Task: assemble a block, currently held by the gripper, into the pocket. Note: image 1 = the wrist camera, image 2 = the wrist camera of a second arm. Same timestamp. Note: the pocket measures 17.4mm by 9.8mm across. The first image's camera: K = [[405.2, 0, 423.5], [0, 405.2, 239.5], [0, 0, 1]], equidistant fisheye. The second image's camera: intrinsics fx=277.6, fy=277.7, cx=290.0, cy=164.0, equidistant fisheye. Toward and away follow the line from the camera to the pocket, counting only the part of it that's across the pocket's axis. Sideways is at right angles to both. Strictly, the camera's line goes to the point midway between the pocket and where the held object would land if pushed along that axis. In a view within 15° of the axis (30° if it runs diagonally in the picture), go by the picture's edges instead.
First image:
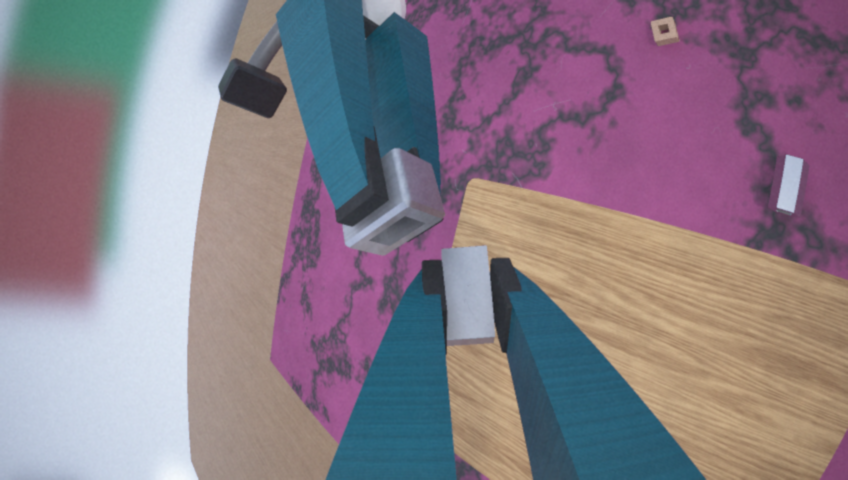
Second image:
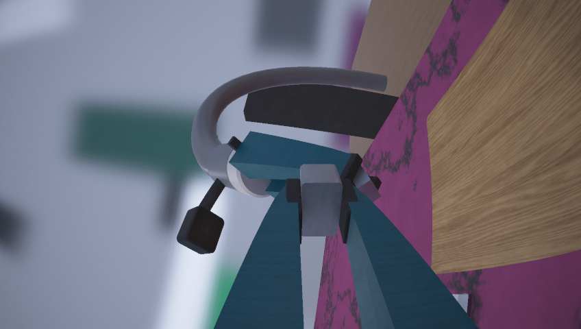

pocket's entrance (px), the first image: (396, 232)
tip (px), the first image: (464, 252)
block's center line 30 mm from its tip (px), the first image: (469, 329)
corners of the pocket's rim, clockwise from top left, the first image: (368, 240), (404, 216), (425, 223), (389, 246)
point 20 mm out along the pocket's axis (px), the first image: (408, 288)
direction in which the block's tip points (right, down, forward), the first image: [-0.02, -0.88, 0.47]
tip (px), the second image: (369, 192)
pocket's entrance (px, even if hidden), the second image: (316, 190)
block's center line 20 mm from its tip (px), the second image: (358, 174)
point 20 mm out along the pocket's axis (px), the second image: (313, 174)
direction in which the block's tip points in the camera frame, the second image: [0.16, 0.52, -0.84]
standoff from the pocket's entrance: 3 mm
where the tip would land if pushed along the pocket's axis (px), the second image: (371, 195)
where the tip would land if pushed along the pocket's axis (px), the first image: (462, 245)
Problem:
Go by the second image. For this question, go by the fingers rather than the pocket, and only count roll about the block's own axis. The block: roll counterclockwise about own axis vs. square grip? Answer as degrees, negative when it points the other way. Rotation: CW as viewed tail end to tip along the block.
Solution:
5.7
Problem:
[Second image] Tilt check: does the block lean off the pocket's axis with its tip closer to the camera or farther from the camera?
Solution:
farther
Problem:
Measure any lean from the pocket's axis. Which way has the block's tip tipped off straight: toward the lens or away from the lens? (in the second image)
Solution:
Away from the lens, by 9.2°.
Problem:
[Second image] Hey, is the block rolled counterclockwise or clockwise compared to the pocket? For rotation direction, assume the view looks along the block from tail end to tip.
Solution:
clockwise
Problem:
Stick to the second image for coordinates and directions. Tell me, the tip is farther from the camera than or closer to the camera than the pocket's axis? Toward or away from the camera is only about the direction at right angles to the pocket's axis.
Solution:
farther
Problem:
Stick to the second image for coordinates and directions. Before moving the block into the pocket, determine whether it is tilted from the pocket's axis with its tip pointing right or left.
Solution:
right
